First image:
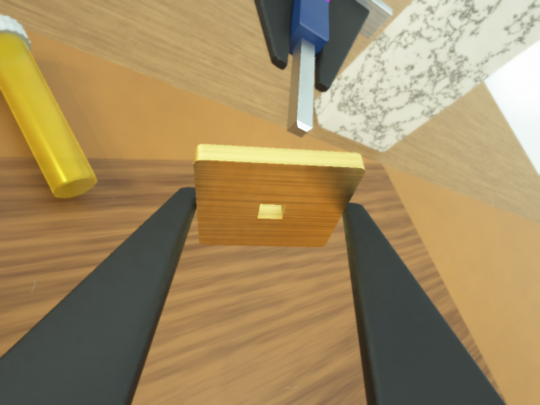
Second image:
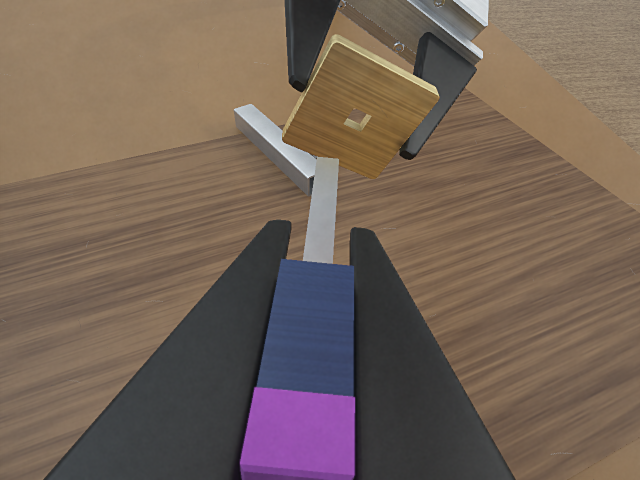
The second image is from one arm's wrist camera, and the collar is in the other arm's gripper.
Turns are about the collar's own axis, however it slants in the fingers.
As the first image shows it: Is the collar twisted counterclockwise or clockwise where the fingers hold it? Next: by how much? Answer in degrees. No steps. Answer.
4 deg clockwise

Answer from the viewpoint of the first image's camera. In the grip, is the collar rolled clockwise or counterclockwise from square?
clockwise

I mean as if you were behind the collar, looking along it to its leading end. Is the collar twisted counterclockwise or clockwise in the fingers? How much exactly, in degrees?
4 deg clockwise
